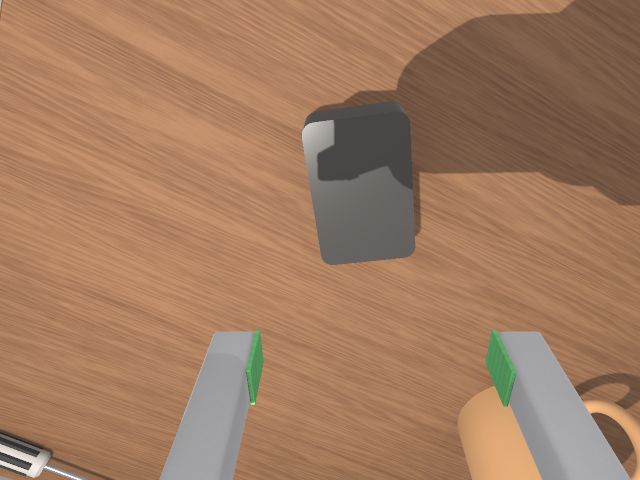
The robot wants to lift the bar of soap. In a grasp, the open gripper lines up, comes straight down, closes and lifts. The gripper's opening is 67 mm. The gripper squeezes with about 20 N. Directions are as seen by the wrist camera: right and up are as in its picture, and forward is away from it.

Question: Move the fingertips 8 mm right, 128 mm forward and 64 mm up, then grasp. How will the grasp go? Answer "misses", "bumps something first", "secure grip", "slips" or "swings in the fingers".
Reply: secure grip

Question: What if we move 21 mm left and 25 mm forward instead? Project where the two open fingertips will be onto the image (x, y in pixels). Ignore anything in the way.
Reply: [212, 328] and [401, 328]

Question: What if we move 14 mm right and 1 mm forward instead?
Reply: [308, 344] and [533, 345]

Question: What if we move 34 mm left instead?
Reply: [149, 345] and [372, 346]

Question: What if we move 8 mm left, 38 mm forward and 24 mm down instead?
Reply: [254, 383] and [428, 384]
